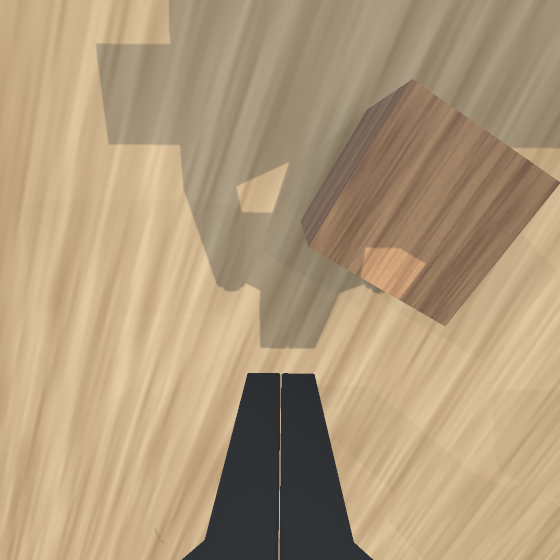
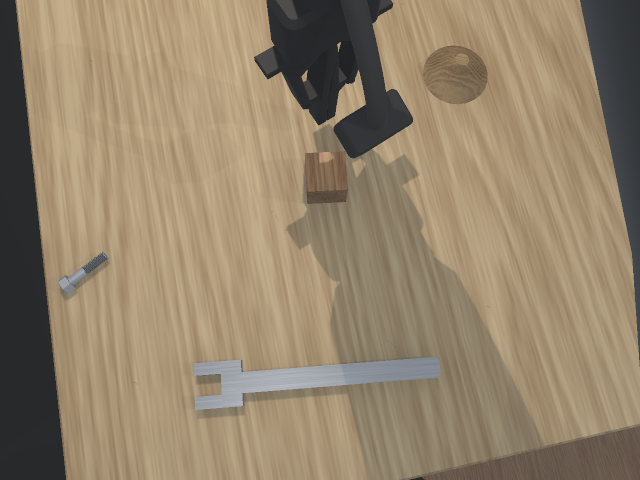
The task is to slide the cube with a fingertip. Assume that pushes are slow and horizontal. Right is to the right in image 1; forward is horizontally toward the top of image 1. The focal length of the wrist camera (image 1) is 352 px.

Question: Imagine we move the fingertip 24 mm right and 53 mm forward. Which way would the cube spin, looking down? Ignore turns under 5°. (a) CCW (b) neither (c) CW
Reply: c
